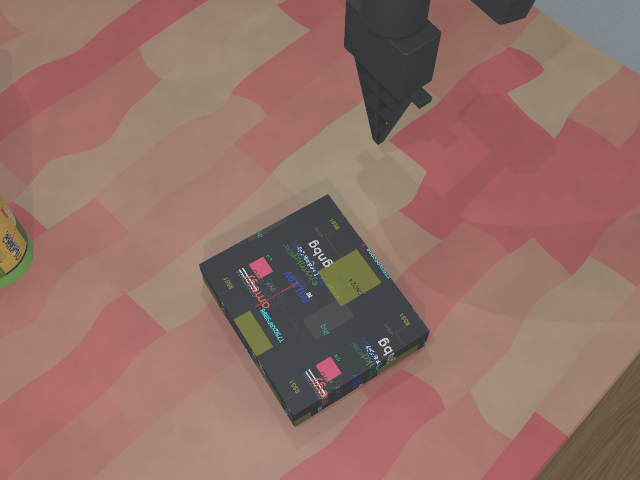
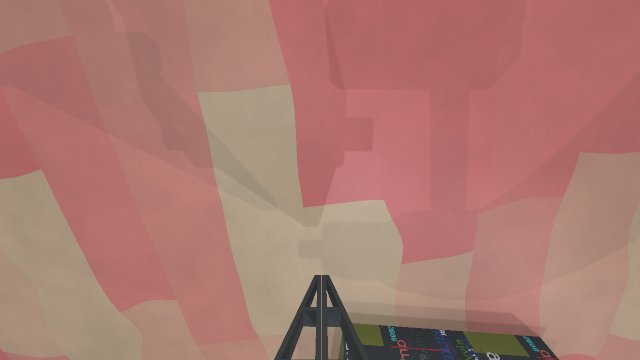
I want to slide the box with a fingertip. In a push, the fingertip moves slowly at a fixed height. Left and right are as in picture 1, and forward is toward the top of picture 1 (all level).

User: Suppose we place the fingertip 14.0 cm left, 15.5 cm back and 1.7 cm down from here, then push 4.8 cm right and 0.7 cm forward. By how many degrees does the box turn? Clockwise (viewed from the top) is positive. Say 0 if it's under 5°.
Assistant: 0
